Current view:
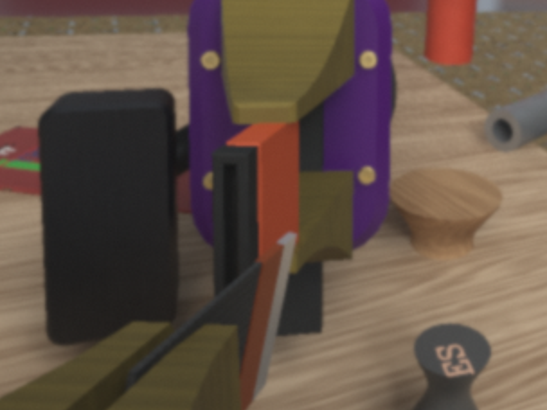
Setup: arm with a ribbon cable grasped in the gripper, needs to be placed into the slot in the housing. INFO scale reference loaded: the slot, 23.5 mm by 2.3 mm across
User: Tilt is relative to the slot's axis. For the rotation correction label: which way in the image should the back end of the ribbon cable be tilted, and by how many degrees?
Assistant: Right, 6°
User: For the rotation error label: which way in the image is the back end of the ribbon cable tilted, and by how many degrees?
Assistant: Left, 6°
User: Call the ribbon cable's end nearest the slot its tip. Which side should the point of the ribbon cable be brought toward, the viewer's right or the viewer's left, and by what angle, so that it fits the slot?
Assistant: The viewer's left, 6°
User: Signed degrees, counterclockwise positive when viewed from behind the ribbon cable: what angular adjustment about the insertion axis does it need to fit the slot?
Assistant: +11
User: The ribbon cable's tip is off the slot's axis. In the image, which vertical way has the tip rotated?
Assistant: Down
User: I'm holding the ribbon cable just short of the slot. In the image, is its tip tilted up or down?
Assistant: Down
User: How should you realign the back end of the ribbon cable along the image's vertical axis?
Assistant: Tilt it down
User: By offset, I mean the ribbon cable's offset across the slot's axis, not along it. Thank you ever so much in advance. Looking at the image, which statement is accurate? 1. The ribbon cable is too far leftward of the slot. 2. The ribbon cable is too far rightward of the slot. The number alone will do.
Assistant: 2
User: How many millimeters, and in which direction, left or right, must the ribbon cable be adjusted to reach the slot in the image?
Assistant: 13 mm, left
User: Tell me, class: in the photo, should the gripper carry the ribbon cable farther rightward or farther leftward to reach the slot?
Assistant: It should carry it farther leftward.
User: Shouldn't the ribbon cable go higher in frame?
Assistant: Yes
